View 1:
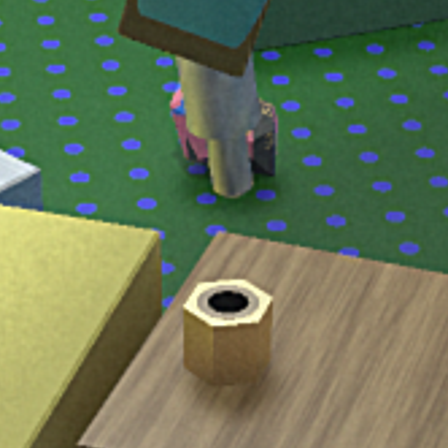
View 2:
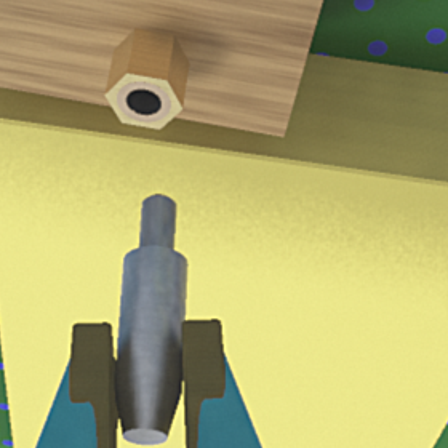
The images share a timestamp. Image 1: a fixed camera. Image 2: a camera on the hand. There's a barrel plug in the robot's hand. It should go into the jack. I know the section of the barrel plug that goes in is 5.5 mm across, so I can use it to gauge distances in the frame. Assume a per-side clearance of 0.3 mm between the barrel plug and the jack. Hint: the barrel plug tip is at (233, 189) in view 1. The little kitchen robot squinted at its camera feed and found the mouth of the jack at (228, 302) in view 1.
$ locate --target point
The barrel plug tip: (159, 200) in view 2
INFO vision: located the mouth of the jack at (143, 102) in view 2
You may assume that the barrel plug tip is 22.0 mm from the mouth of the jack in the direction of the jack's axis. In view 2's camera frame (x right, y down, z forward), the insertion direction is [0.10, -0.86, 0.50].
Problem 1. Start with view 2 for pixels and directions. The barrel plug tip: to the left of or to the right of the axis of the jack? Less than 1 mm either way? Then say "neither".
Right
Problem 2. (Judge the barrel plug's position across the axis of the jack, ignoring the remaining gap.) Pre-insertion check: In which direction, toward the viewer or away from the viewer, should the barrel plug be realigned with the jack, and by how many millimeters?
Away from the viewer, 2.5 mm
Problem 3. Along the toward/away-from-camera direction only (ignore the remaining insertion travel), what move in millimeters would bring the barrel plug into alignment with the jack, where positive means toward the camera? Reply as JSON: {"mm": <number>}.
{"mm": -2.5}
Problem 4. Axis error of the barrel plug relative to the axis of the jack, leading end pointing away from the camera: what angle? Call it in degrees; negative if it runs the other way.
-6.4
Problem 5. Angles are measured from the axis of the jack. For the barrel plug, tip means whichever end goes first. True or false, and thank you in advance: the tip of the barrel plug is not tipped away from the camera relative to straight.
True
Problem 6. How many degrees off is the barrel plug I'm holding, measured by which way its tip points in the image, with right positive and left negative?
-4.8°
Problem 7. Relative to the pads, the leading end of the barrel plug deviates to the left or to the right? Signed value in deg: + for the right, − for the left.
4.4
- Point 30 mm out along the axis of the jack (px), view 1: (229, 117)
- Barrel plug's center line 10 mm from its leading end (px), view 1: (224, 126)
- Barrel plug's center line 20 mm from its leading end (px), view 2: (152, 315)
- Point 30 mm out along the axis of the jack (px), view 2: (118, 245)
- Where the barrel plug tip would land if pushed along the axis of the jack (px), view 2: (175, 97)
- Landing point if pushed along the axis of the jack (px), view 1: (232, 324)
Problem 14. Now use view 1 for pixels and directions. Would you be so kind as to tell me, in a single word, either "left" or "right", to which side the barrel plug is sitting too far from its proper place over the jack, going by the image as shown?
right
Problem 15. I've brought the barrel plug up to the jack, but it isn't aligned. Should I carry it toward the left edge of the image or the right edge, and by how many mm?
The left edge, 0.6 mm
